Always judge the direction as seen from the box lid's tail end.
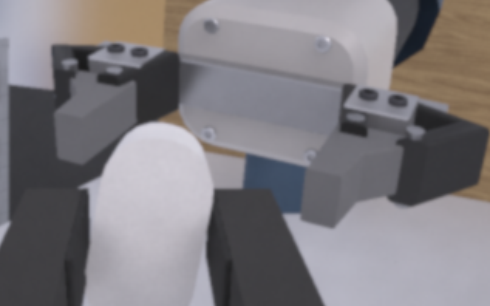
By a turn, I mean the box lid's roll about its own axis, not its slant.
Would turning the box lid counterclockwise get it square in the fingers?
Yes
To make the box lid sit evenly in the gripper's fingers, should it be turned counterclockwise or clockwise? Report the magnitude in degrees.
10.2° counterclockwise
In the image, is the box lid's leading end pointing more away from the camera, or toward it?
Away
